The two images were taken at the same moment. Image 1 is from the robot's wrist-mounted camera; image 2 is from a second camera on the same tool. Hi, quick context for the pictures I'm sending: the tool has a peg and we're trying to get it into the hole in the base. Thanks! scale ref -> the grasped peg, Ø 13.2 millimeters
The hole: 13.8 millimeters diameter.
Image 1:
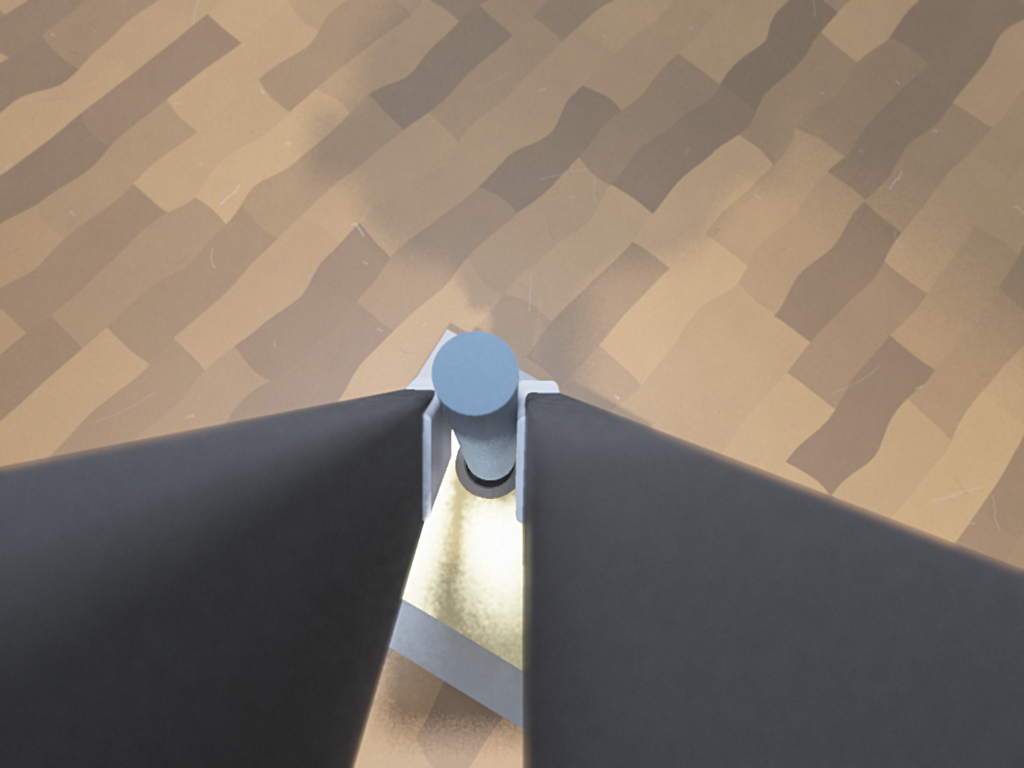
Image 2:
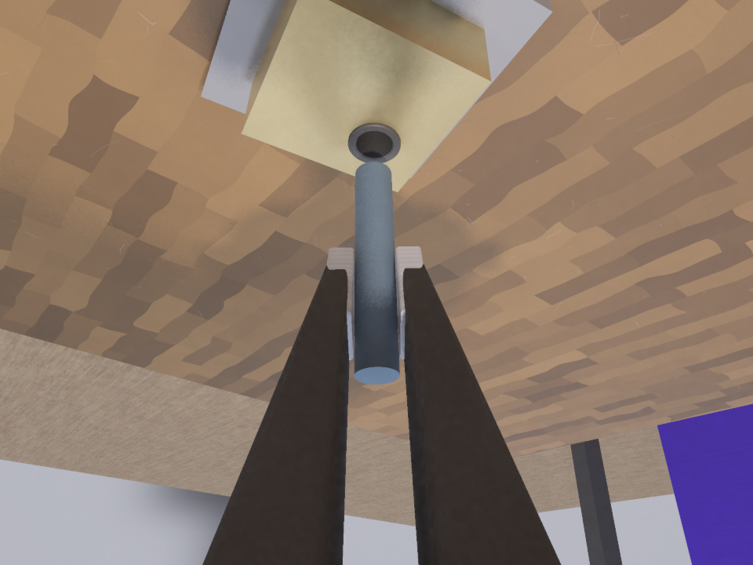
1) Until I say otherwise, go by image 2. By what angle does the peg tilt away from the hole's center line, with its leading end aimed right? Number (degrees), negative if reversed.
-2

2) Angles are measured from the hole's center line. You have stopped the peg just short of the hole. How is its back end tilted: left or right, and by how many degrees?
Right, 2°

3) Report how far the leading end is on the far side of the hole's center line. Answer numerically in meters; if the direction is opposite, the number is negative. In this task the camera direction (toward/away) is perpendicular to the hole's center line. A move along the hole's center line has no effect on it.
-0.0001

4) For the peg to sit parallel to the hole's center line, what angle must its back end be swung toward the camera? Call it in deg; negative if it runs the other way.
0

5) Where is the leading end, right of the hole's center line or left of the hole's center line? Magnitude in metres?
0.0000 m

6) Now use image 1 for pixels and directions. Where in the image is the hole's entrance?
[490, 462]

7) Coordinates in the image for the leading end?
[490, 454]

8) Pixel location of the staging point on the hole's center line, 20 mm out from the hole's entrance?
[490, 451]

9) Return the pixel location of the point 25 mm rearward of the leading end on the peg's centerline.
[487, 437]

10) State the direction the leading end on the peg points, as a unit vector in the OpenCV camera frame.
[0.00, 0.26, 0.97]

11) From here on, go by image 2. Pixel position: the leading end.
[373, 174]

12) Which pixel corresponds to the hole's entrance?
[374, 145]

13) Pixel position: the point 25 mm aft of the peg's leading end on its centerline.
[374, 229]

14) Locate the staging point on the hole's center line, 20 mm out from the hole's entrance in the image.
[372, 186]

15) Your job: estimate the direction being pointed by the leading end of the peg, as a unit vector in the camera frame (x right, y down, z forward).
[-0.02, -0.85, 0.53]

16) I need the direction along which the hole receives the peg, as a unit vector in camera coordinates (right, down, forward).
[0.02, -0.85, 0.53]

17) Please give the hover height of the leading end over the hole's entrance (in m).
0.0145

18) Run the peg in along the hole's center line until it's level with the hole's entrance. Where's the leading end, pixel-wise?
[374, 145]

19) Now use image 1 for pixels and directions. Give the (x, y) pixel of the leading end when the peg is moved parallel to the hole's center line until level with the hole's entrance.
[490, 463]
